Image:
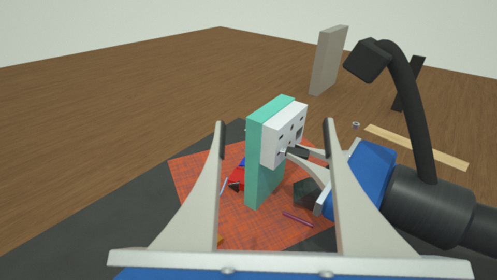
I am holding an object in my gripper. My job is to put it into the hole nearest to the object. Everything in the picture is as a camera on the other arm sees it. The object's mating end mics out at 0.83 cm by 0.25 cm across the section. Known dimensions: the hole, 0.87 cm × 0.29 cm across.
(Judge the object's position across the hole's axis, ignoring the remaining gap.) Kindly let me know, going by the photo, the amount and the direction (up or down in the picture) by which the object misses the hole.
Up, 4.1 mm

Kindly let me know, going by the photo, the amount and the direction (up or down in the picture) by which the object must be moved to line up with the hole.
Down, 4.1 mm

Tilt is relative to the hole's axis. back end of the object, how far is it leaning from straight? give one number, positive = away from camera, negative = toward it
+9.6°

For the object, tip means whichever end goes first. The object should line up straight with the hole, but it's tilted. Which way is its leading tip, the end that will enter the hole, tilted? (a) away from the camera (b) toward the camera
b

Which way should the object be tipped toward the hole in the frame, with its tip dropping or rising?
rising

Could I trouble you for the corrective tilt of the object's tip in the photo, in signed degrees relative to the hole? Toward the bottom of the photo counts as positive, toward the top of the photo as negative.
-11.9°
